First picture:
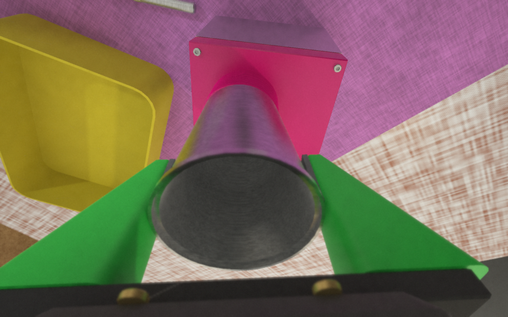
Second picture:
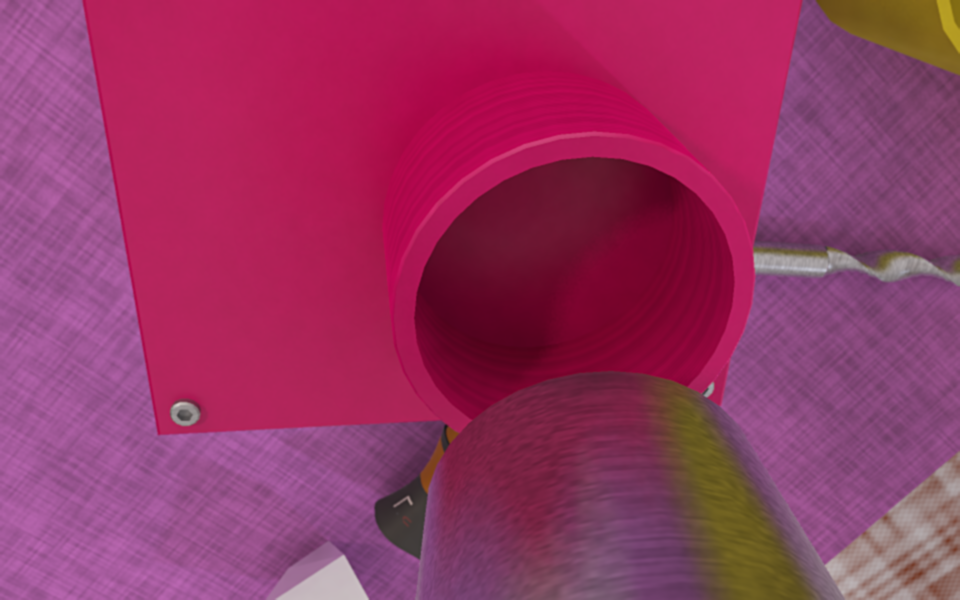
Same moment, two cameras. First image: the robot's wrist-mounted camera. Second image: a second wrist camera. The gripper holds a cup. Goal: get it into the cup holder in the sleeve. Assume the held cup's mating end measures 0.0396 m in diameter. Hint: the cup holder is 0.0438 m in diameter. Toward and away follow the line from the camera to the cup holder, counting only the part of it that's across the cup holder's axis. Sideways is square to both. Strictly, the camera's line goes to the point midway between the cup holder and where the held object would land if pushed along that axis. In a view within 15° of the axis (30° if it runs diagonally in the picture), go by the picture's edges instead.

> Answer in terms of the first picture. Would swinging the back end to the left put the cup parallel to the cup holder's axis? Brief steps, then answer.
Tip at (240, 121)
50 mm back along its center line: (239, 187)
If it were straight, that would be at (225, 187)
The difference has a component of 12.9 px to the right
At about 2.86 px/mm, that's 12.9 / 2.86 = 4.5 mm
Its back end leans asin(4.5 / 50) = 5° that way, so its tip points to the left
So: yes

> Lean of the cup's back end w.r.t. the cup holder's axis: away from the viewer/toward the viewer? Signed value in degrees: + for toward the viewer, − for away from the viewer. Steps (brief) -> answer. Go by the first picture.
Tip at (240, 121)
50 mm back along its center line: (239, 187)
If it were straight, that would be at (225, 187)
The difference has a component of 2.5 px toward the viewer
At about 2.09 px/mm, that's 2.5 / 2.09 = 1.2 mm
Its back end leans asin(1.2 / 50) = 1° that way, so its tip points away from the viewer
So: 1

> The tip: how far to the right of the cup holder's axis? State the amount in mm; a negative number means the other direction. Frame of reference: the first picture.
0.4

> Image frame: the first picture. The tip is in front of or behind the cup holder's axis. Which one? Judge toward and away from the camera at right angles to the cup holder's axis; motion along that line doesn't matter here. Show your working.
The first picture: tip at (240, 121), cup holder at (239, 123)
The second picture: tip at (593, 509), cup holder at (577, 311)
Let g be the gap along the axis, d the offset away from the first picture's camera, and s the offset to the right in the first picture
s ≈ 0.4 mm
In the first picture it looks -0.9 mm out along the axis: 0.48 g + 0.88 d = -0.9
In the second picture it looks 22.1 mm out along the axis: 0.54 g - 0.7 d - 0.47 s = 22.1
Solving: g = 23.4 mm, d = -13.8 mm
So: in front
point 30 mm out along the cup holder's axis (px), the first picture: (233, 149)
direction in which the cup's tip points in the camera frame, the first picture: [-0.04, -0.57, 0.82]
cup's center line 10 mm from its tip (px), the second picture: (607, 573)
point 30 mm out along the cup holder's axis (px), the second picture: (641, 452)
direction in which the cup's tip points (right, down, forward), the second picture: [-0.04, -0.49, 0.87]
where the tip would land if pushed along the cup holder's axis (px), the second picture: (552, 395)
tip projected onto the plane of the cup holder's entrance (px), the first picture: (244, 103)
